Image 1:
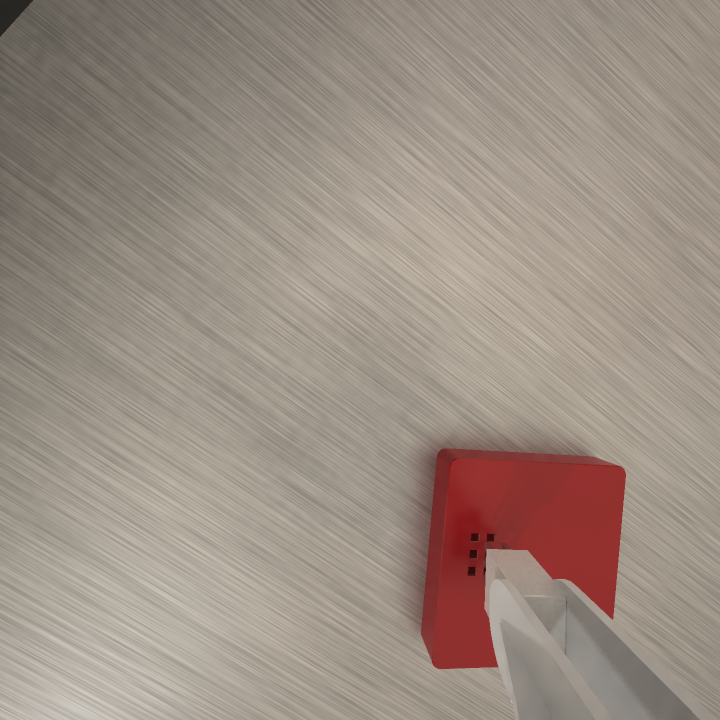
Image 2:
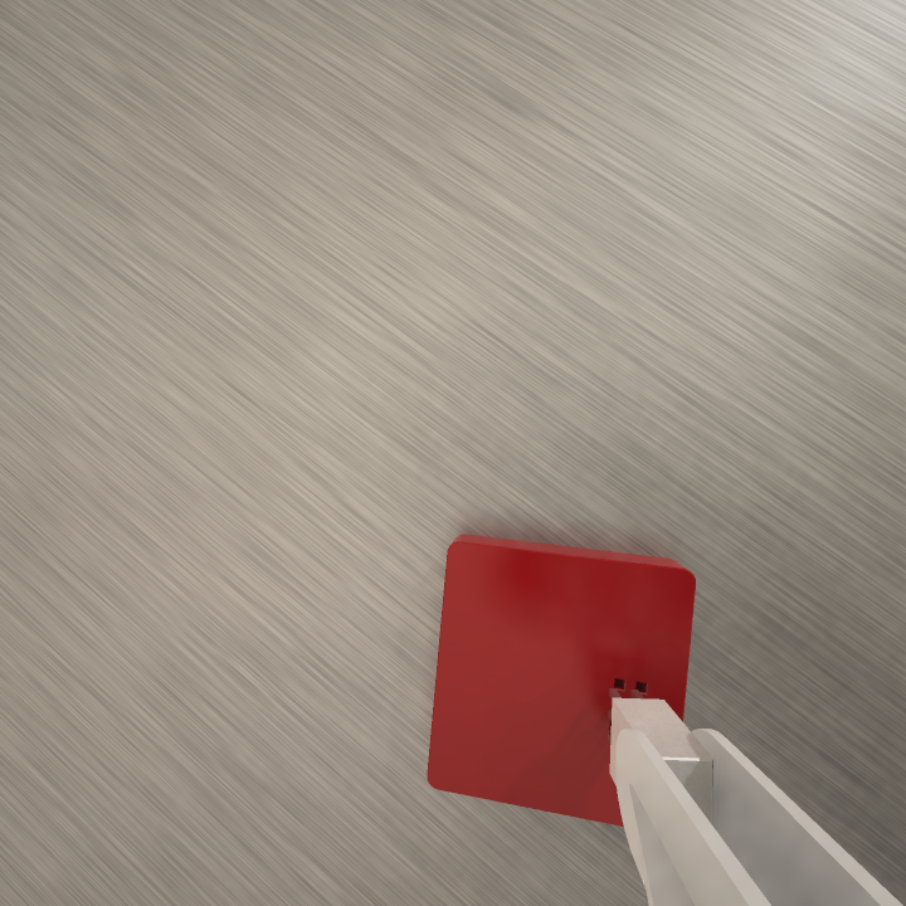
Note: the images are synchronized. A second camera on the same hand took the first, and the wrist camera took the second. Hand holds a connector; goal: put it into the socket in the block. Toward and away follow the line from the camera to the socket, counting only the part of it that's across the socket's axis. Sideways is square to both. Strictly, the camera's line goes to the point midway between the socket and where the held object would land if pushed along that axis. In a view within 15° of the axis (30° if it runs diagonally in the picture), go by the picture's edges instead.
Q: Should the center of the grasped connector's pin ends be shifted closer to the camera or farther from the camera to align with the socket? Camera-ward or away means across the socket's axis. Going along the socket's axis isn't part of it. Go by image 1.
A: Closer
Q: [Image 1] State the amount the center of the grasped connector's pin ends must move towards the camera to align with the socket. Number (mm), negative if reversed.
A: 2
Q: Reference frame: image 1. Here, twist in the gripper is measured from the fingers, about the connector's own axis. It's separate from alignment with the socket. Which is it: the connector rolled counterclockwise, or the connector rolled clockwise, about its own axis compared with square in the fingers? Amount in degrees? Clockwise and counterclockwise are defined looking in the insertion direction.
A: 2° clockwise
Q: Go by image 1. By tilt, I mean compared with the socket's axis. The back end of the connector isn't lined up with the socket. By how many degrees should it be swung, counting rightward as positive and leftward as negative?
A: +6°
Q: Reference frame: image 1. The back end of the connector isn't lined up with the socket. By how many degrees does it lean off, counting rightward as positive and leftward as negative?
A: -6°
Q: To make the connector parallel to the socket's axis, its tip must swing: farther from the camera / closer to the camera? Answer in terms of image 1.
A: Closer
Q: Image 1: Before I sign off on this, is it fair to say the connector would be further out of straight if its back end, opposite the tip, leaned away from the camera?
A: No
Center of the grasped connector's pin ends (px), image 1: (494, 562)
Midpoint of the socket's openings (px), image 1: (481, 554)
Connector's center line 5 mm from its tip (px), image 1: (501, 572)
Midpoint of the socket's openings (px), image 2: (628, 707)
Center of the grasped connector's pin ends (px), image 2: (622, 713)
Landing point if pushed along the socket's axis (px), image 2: (619, 705)
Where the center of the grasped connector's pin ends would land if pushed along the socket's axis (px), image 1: (488, 555)
